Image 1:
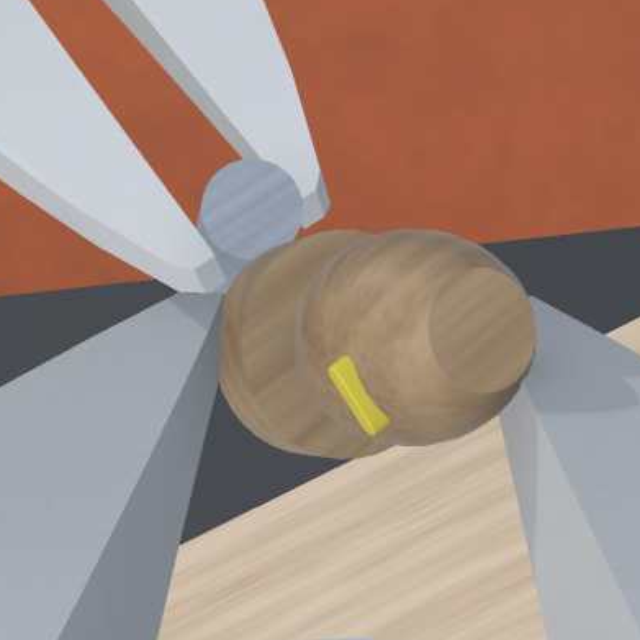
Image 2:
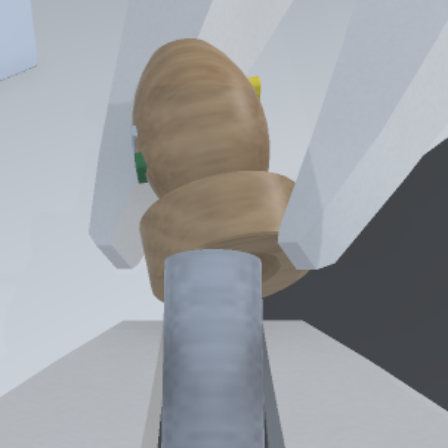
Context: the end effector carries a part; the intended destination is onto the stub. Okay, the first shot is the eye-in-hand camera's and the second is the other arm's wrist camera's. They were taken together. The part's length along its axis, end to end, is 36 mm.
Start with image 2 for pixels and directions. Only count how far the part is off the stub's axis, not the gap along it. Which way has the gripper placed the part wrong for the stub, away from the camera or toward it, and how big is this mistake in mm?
Away from the camera, 16.1 mm.
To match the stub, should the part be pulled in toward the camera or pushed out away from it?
Pulled in
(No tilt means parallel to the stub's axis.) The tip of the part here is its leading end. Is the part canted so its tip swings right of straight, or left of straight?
Right
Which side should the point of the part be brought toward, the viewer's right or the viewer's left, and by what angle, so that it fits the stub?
The viewer's left, 12°
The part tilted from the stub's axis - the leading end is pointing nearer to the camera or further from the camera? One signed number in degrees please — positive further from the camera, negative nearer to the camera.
-8
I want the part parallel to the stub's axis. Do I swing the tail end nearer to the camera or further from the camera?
Nearer
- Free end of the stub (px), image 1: (252, 208)
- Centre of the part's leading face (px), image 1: (313, 345)
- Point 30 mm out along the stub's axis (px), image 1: (279, 156)
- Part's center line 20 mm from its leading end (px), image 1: (396, 337)
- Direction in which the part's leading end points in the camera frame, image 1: [-0.40, 0.19, 0.89]
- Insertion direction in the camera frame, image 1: [-0.15, 0.21, 0.97]
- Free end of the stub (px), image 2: (213, 262)
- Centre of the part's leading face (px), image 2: (235, 274)
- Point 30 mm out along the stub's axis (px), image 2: (213, 35)
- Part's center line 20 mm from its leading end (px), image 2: (204, 147)
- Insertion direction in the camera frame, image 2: [0.00, 0.93, -0.36]
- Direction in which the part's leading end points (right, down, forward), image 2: [0.21, 0.85, -0.49]
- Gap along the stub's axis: 3.0 mm
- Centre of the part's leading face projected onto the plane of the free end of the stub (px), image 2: (236, 296)
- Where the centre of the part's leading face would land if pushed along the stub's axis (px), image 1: (310, 346)
